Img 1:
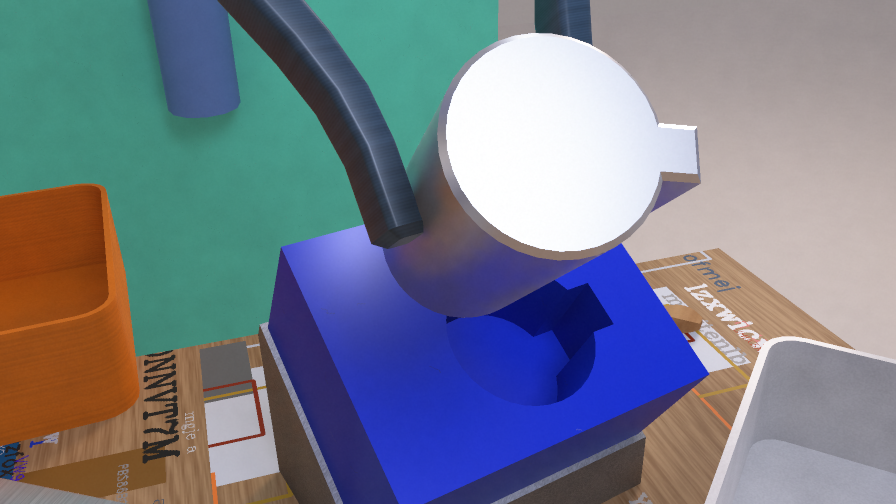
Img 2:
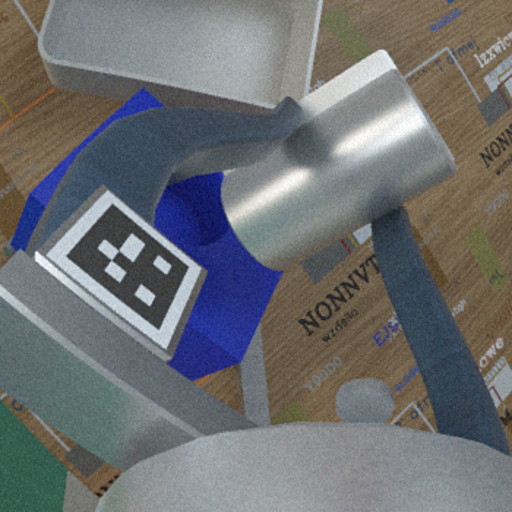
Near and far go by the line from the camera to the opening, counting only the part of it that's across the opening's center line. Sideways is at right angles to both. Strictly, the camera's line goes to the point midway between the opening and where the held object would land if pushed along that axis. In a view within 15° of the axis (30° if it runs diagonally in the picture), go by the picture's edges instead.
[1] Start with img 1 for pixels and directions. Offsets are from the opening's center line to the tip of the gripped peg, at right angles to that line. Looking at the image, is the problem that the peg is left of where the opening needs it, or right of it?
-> It's left of it.
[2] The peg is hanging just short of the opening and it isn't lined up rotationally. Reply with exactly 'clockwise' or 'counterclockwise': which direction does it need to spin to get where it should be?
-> counterclockwise
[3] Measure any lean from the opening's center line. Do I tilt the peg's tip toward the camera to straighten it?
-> Yes.
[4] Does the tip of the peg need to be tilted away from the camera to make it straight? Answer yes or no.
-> no
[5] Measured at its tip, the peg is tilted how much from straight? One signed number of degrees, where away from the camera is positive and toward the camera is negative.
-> +19.5°
